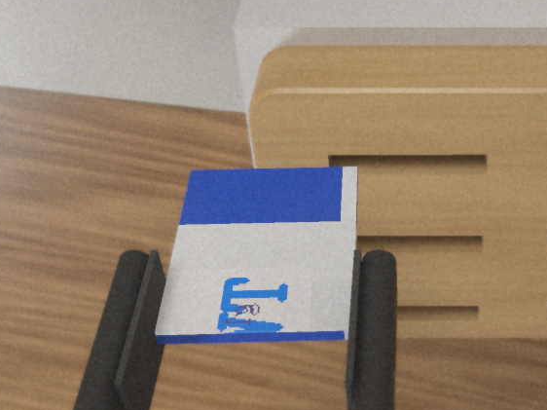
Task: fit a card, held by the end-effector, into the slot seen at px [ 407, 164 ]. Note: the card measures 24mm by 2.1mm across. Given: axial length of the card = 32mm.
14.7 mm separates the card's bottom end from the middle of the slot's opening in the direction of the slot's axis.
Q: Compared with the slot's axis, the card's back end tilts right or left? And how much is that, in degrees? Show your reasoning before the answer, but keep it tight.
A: Leading end at (275, 173)
30 mm back along its center line: (256, 325)
If it were straight, that would be at (247, 318)
The difference has a component of 9.3 px right
At about 8.24 px/mm, that's 9.3 / 8.24 = 1.1 mm
Its back end leans asin(1.1 / 30) = 2° that way, so its leading end points left
Answer: 2 degrees right
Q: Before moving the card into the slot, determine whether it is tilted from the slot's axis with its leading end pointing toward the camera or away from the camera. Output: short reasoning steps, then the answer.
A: Leading end at (275, 173)
30 mm back along its center line: (256, 325)
If it were straight, that would be at (247, 318)
The difference has a component of 6.2 px away from the camera
At about 5.71 px/mm, that's 6.2 / 5.71 = 1.1 mm
Its back end leans asin(1.1 / 30) = 2° that way, so its leading end points toward the camera
Answer: toward
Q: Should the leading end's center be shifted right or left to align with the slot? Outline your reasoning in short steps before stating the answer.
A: Leading end at (275, 173), slot at (407, 164)
Gap along the axis ≈ 14.7 mm
Pushed straight in, it lands at (285, 117)
Its miss has a component of 126.1 px left
Scale that way ≈ 6.27 px/mm
Offset = 126.1 / 6.27 = 20.1 mm
Answer: right
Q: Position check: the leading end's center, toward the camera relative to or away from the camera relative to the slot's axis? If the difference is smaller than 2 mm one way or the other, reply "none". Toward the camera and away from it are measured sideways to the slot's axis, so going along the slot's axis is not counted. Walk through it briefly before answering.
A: Leading end at (275, 173), slot at (407, 164)
Gap along the axis ≈ 14.7 mm
Pushed straight in, it lands at (285, 117)
Its miss has a component of 33.0 px toward the camera
Scale that way ≈ 5.2 px/mm
Offset = 33.0 / 5.2 = 6.3 mm
Answer: toward
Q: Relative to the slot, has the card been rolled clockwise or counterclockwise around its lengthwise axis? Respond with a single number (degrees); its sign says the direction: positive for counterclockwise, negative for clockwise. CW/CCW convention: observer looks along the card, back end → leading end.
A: 0
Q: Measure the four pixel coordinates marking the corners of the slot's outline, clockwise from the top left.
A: (327, 154), (487, 154), (486, 174), (329, 174)
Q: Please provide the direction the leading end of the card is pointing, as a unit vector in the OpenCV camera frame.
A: [-0.03, -0.71, 0.71]
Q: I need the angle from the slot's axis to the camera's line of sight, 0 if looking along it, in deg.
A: 36
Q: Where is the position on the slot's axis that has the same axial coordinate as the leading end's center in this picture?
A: (406, 221)
